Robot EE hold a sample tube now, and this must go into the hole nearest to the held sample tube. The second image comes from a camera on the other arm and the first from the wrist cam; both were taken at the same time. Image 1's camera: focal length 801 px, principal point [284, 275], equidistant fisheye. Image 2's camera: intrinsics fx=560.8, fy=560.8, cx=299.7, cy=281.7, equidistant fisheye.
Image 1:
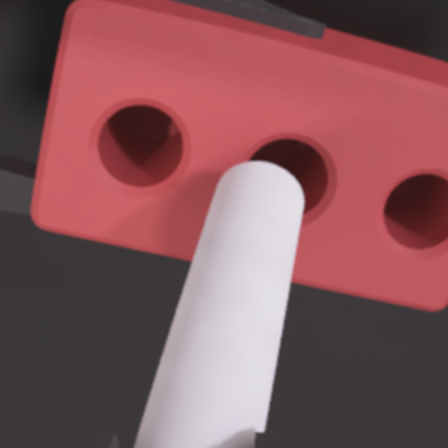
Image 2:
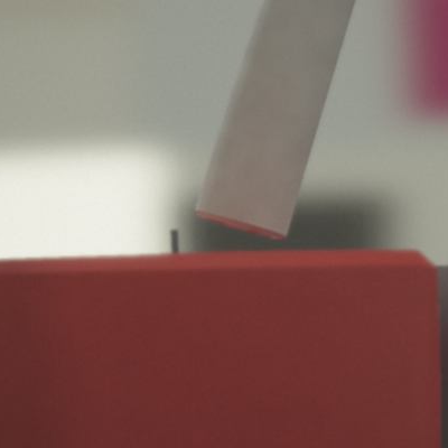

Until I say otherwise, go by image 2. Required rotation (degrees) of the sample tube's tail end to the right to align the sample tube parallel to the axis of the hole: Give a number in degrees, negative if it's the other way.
-17

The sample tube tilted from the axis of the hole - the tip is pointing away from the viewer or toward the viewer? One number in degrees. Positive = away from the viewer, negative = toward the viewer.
8

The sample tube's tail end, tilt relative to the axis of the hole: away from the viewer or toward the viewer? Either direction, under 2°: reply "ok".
Toward

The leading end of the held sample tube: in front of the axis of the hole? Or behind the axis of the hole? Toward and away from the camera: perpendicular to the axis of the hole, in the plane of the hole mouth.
In front

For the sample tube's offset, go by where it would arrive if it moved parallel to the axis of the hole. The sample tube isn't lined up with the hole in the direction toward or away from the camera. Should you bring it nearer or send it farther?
Farther

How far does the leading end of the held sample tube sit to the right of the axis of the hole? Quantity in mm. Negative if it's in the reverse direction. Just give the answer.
1

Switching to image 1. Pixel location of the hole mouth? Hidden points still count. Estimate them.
[286, 182]

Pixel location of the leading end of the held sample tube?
[260, 196]

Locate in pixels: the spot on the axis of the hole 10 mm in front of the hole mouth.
[290, 196]

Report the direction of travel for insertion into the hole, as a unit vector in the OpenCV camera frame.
[-0.08, -0.44, 0.90]

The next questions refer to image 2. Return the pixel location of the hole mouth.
[235, 284]

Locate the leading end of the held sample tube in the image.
[239, 228]

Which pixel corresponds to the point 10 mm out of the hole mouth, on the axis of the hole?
[234, 238]

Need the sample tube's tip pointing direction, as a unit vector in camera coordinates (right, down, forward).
[-0.27, 0.96, 0.03]

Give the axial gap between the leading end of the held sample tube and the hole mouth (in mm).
11 mm

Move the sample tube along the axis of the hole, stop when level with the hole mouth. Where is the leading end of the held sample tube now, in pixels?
[240, 281]

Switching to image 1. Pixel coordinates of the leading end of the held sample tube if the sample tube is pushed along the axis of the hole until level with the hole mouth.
[257, 180]

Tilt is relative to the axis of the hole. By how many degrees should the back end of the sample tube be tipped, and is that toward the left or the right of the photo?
14°, toward the right.

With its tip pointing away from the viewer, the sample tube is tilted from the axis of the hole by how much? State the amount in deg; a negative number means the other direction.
-12

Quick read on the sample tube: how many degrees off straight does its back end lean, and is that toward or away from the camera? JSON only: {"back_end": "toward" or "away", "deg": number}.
{"back_end": "away", "deg": 12}
